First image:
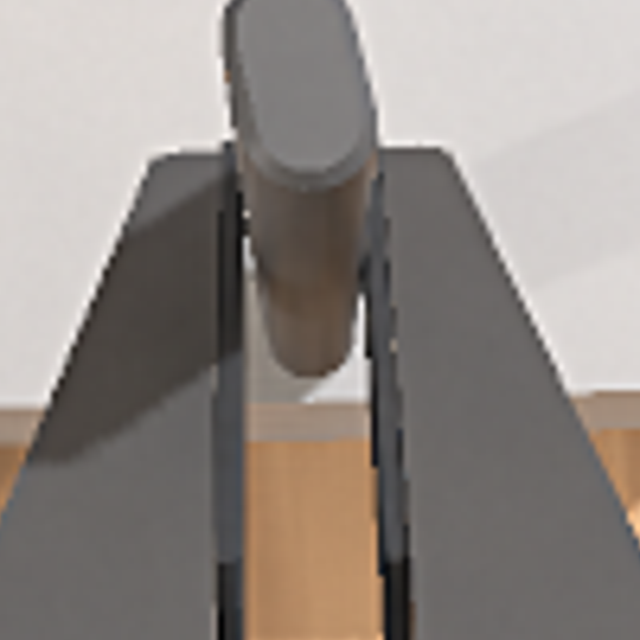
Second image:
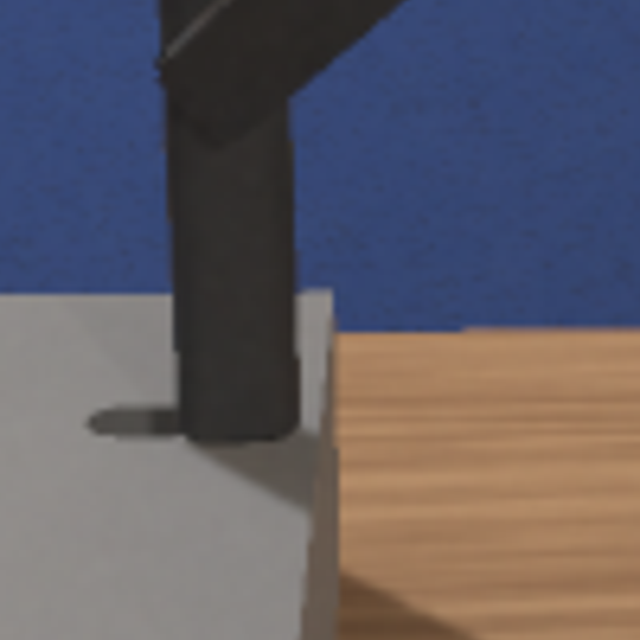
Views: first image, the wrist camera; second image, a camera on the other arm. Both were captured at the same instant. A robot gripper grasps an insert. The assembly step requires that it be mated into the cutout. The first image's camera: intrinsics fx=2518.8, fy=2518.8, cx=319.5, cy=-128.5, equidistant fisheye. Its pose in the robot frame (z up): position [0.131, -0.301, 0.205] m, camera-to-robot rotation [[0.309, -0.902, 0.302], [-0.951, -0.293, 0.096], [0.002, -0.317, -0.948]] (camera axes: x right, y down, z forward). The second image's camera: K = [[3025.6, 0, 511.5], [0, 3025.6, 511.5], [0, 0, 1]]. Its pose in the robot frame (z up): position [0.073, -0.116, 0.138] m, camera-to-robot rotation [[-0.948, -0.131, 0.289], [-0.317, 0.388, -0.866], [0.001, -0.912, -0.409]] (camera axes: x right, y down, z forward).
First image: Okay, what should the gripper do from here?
Roll the insert 12° clockwise, as seen from its top. Shift the insert 0.0024 m to the right and 0.0064 m toward the top of the picture. Then push it straight in.

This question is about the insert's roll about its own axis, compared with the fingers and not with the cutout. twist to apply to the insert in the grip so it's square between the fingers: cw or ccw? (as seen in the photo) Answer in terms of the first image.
cw

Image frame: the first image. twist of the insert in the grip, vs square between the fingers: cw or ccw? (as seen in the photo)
ccw
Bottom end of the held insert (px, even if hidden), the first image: (304, 309)
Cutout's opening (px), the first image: (345, 204)
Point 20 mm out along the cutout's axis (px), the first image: (349, 131)
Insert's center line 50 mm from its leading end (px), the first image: (299, 122)
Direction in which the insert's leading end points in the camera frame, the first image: [0.00, 0.32, 0.95]
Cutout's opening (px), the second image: (151, 421)
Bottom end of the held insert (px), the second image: (240, 432)
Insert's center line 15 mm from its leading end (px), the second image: (232, 226)
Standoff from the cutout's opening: 0.0002 m
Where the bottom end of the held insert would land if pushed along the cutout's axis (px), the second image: (240, 434)
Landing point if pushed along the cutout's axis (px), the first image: (304, 310)

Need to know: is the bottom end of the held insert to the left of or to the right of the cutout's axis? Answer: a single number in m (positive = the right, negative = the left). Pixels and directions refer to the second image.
+0.0061

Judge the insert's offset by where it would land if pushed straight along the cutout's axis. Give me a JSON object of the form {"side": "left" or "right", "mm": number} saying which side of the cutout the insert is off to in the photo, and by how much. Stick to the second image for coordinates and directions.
{"side": "right", "mm": 6.1}
